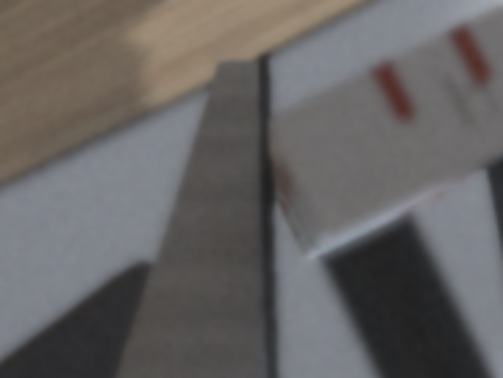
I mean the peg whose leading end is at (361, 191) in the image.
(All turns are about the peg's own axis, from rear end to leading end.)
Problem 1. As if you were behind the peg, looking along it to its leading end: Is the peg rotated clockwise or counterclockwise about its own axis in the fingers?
counterclockwise
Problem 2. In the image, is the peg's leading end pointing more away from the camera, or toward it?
away
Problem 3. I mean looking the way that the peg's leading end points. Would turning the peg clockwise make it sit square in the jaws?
yes
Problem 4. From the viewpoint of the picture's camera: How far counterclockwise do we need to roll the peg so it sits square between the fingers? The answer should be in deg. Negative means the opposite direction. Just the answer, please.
-24
